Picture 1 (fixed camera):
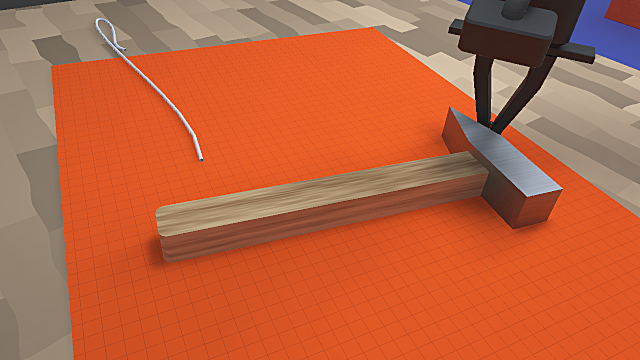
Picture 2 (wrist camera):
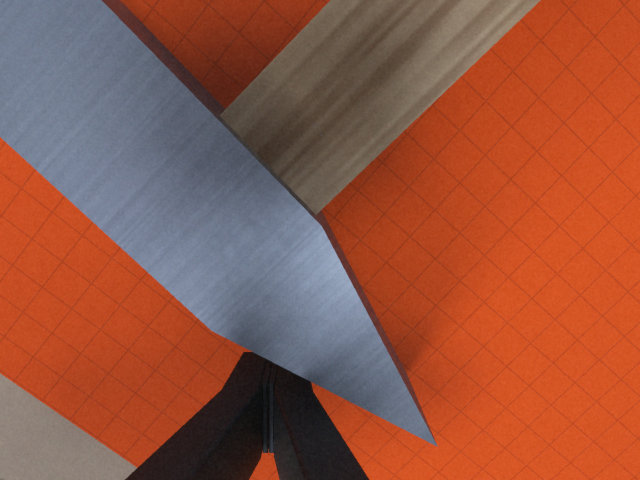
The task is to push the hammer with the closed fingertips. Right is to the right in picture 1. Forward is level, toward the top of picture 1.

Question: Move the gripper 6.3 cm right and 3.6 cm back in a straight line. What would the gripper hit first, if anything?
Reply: Nothing
